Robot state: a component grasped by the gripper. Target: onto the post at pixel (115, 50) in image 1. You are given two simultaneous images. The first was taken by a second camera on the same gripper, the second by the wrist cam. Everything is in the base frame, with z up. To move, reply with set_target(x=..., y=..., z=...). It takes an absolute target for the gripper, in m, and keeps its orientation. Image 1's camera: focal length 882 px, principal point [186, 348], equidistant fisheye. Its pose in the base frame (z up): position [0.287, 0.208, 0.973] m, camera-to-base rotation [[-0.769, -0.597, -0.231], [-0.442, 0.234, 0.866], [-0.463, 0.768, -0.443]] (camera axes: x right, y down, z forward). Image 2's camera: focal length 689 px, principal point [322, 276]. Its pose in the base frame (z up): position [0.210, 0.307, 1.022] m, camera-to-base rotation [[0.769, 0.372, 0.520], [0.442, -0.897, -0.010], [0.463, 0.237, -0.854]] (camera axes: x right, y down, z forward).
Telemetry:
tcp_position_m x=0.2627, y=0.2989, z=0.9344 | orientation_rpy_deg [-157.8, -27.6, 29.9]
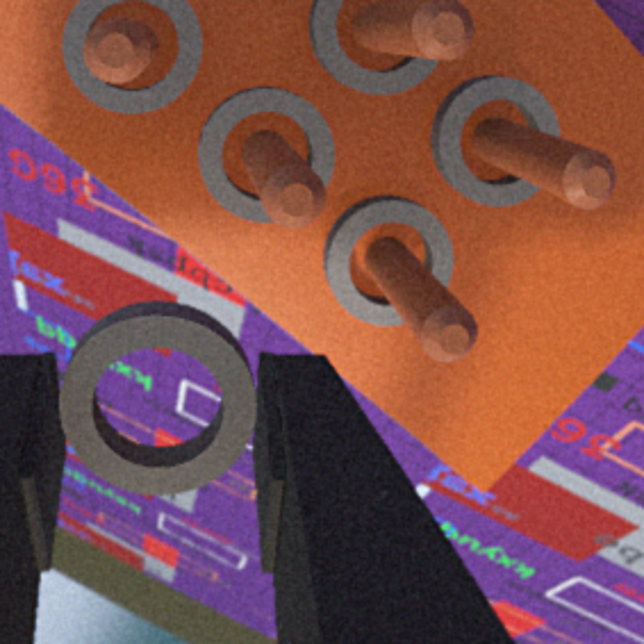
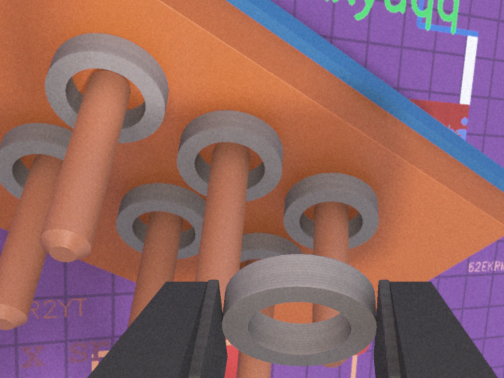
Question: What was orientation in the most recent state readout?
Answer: [-157.8, -27.6, 29.9]

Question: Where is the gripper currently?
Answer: x=0.2627, y=0.2989, z=0.9344
